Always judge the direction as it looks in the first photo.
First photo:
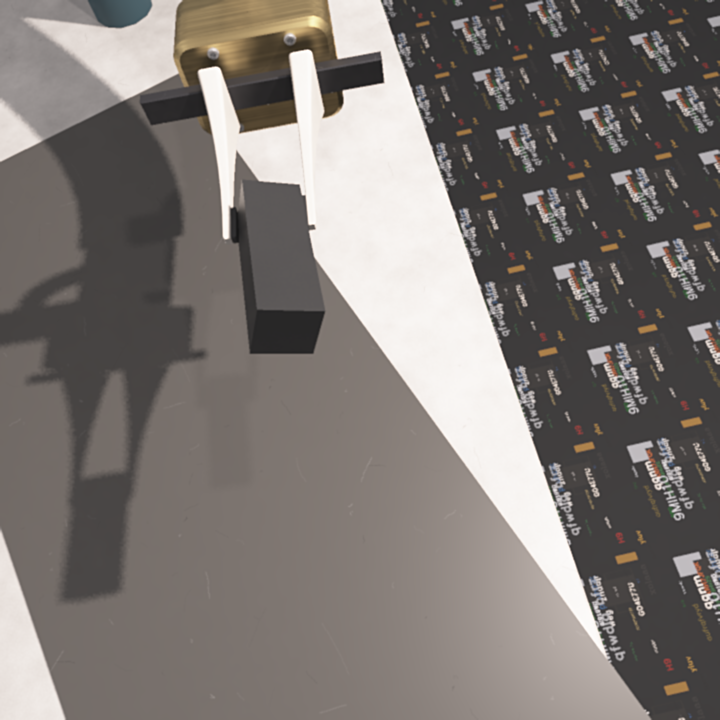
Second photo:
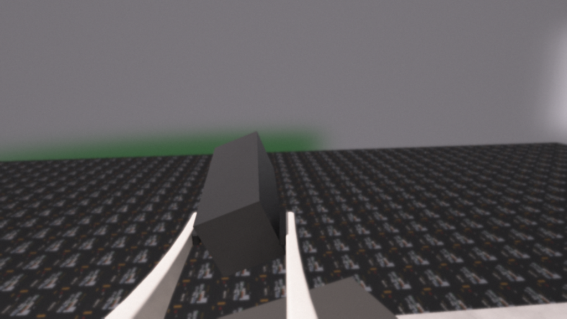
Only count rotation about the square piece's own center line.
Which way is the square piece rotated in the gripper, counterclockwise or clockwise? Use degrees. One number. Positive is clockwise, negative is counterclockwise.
21
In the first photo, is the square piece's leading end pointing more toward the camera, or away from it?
toward
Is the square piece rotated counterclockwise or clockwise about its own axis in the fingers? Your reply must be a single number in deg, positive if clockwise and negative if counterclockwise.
21
